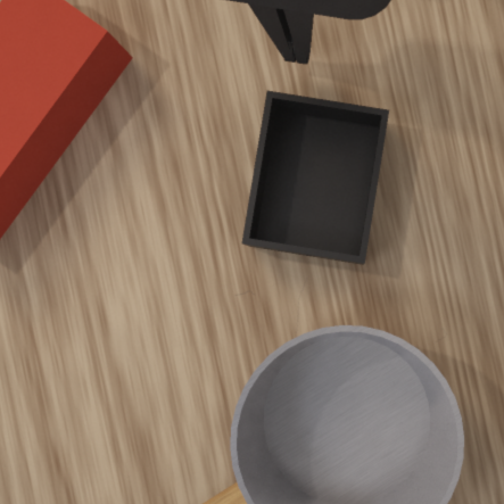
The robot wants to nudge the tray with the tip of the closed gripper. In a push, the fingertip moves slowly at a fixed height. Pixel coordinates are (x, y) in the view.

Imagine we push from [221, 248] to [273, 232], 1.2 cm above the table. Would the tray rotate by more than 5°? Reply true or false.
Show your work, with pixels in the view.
In the view, it goes mostly right.
The center of mass is at [317, 181].
The push's line passes below the center of mass.
Pushing right, below the center of mass, turns it counterclockwise.
Answer: true
